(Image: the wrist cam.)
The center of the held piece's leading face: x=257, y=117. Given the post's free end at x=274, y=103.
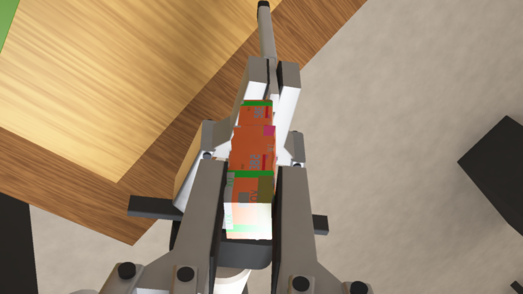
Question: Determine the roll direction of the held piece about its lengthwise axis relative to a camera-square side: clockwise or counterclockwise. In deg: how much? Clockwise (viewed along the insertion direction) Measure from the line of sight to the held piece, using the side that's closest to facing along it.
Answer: 6° counterclockwise
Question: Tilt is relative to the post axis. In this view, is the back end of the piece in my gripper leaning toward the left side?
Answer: Yes
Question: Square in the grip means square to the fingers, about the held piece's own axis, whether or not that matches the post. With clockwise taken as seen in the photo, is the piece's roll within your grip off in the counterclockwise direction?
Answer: Yes
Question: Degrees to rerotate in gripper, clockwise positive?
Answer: +6°
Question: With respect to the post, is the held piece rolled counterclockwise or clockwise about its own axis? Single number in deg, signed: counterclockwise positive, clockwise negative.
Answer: 6
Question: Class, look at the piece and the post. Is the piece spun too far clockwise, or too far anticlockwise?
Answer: anticlockwise
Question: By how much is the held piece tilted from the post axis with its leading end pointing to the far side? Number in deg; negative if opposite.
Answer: -2
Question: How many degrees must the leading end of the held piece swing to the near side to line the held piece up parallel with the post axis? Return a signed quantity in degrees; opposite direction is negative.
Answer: -2
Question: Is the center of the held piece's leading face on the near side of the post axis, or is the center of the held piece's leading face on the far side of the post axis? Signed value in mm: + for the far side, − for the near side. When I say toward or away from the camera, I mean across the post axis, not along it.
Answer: 1
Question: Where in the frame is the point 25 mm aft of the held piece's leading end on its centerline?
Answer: x=254, y=154
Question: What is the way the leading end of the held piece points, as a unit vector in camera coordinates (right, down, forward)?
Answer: [0.04, -0.60, 0.80]
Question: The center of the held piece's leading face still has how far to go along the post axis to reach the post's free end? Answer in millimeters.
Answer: 10 mm
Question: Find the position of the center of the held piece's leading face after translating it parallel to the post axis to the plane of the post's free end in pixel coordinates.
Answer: x=256, y=105
